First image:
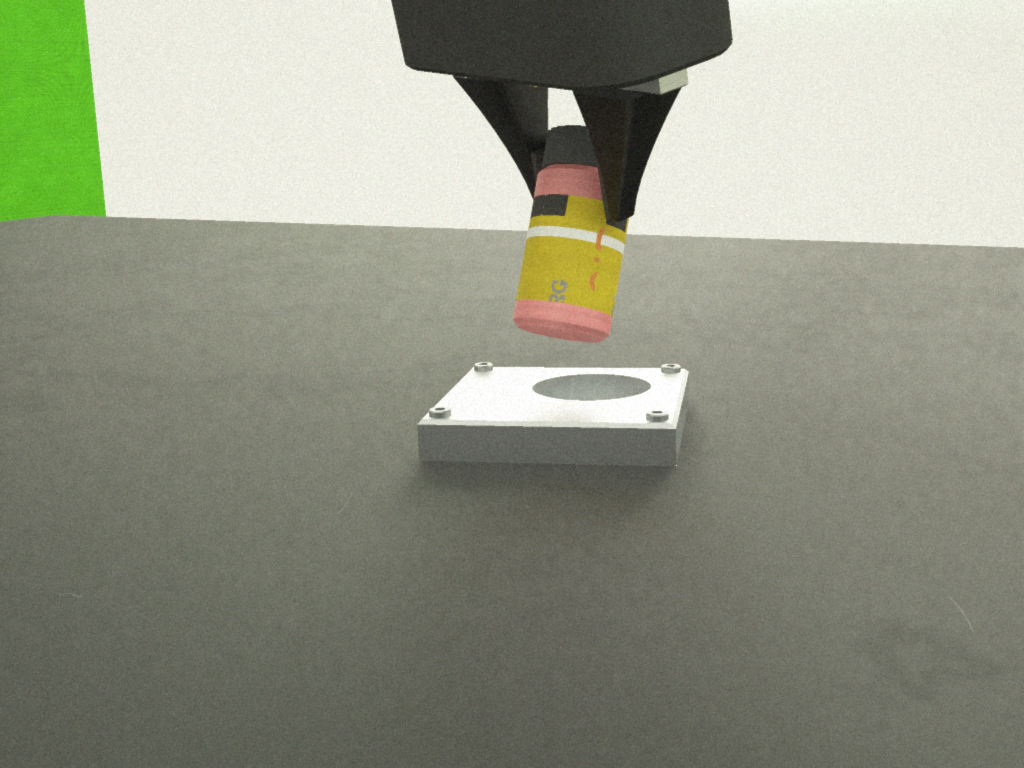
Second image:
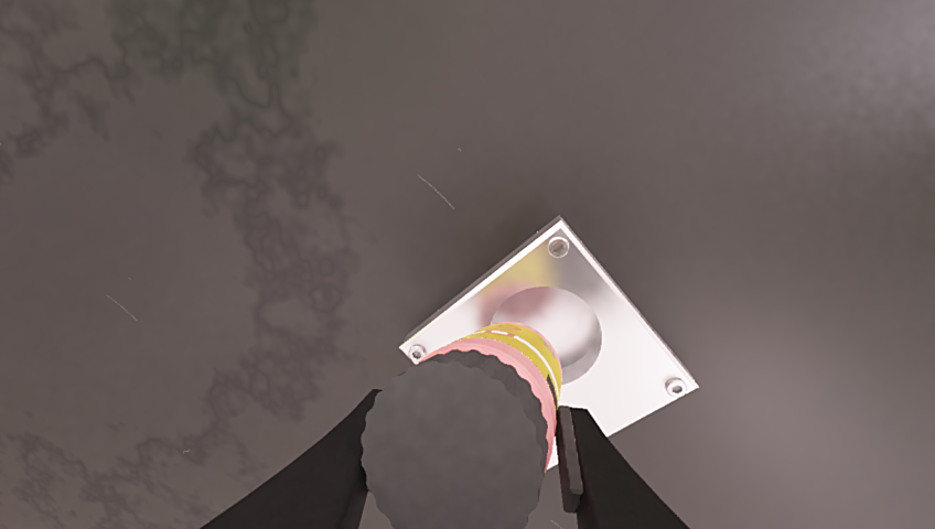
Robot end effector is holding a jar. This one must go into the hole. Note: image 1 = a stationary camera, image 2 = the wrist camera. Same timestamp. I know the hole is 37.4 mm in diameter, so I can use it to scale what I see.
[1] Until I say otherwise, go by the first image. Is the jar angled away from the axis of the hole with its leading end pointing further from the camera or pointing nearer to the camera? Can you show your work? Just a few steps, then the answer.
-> If it were straight, the jar would be seen about 79° from end-on
It's seen about 96° from end-on
Its back end leans 96 - 79 = 17° further from the camera, so its leading end points nearer to the camera
So: Nearer
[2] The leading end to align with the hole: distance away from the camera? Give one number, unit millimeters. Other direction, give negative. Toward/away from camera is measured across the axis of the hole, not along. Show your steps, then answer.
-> The first image: leading end at (559, 334), hole at (591, 386)
The second image: leading end at (510, 371), hole at (544, 338)
Let g be the gap along the axis, d the offset away from the first image's camera, and s the offset to the right in the first image
s ≈ -9.5 mm
In the first image it looks 16.7 mm out along the axis: 0.97 g + 0.23 d = 16.7
In the second image it looks 9.9 mm out along the axis: 0.46 g - 0.63 d - 0.63 s = 9.9
Solving: g = 15.9 mm, d = 5.4 mm
So: -5.4
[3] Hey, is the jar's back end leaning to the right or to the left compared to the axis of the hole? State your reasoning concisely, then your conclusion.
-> Leading end at (559, 334)
50 mm back along its center line: (586, 179)
If it were straight, that would be at (556, 172)
The difference has a component of 30.0 px to the right
At about 3.22 px/mm, that's 30.0 / 3.22 = 9.3 mm
Its back end leans asin(9.3 / 50) = 11° that way, so its leading end points to the left
So: Right
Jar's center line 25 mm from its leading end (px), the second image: (494, 392)
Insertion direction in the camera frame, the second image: [0.17, -0.29, 0.94]
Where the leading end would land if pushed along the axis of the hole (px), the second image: (513, 346)
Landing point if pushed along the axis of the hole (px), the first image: (561, 383)
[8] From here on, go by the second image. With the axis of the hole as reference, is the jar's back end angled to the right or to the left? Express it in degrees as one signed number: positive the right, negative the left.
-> -6
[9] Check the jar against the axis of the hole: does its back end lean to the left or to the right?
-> Left
